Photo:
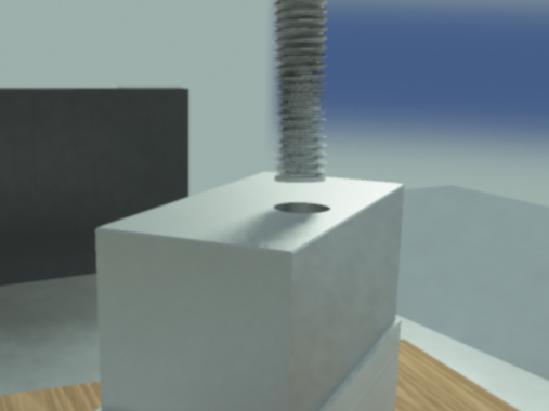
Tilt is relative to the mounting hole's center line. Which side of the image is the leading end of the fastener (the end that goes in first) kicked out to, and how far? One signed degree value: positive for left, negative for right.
-1.7°
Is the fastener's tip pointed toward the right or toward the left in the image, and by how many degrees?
Toward the right, 1.7°
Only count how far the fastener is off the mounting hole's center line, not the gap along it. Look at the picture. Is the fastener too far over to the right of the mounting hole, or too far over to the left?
left
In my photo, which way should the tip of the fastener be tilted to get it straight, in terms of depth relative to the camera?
Away from the camera
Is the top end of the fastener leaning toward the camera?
No
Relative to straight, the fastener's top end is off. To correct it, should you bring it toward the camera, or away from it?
toward
